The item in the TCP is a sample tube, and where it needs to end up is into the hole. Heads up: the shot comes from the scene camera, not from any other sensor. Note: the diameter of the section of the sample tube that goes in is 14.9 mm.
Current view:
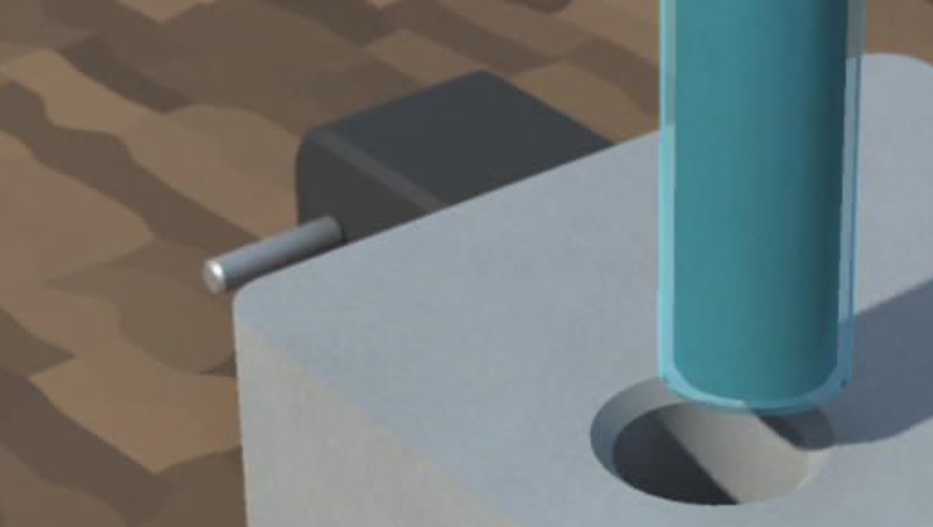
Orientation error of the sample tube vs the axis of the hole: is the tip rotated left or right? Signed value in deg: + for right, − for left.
+1
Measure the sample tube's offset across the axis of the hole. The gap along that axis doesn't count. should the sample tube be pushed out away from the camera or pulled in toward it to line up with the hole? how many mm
pulled in toward the camera, 1 mm
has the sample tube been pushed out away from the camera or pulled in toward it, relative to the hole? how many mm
pushed out away from the camera, 1 mm
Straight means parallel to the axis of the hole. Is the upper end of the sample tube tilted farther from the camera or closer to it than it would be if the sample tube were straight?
farther
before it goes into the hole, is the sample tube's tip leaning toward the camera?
yes
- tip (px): (754, 381)
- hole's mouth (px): (711, 436)
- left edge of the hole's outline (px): (612, 432)
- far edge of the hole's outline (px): (714, 382)
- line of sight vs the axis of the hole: 57 deg
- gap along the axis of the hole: 4 mm
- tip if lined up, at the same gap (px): (713, 390)
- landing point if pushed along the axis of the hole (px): (752, 427)
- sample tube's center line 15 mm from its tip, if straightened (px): (761, 212)
